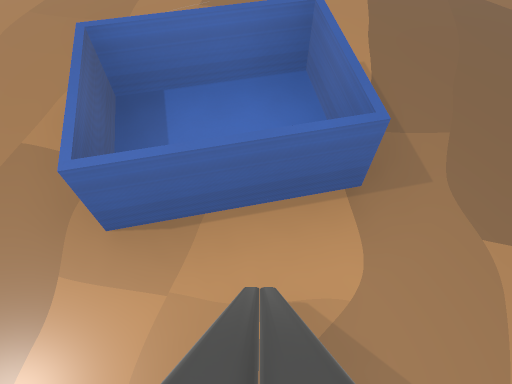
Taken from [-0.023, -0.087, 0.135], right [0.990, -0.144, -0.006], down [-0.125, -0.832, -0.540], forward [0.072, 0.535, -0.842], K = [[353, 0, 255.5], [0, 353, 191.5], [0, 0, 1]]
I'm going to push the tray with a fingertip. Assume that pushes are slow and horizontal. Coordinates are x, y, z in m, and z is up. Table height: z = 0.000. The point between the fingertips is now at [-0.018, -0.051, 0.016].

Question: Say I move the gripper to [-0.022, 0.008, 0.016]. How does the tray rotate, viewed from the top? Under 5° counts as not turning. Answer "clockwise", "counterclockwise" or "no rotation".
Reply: no rotation

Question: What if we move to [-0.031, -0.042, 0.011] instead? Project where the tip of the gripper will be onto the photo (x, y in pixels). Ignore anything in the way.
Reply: [218, 276]

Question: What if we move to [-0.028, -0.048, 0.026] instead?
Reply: [225, 277]
